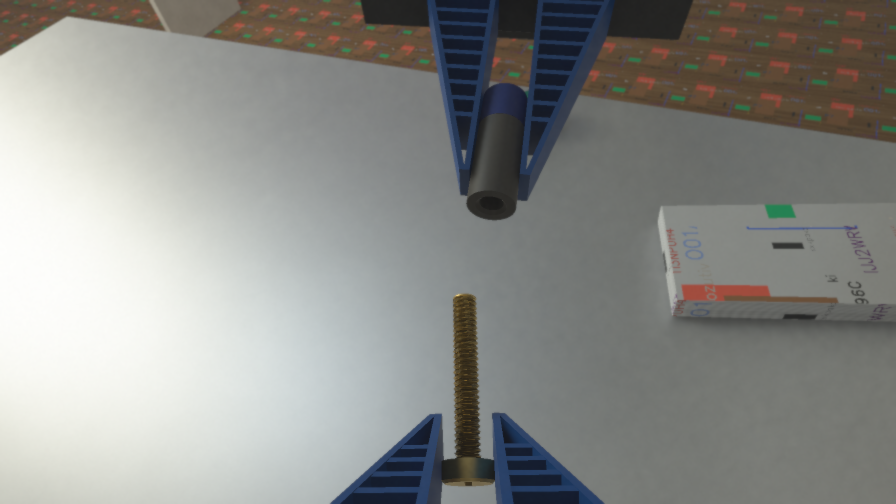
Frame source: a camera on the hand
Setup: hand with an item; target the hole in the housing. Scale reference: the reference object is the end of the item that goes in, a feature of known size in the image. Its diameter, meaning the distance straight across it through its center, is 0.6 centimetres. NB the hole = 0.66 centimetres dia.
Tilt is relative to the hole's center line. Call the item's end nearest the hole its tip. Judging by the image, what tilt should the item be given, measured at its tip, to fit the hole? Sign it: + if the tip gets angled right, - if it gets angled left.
8.9°

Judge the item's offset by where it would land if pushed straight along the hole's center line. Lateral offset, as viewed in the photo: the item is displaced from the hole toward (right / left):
Left

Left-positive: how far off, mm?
3.5 mm

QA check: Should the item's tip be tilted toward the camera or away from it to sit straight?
The tip should be tilted 2.0° away from the camera.

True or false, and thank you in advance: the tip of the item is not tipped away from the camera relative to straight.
True

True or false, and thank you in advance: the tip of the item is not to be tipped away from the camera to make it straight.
False
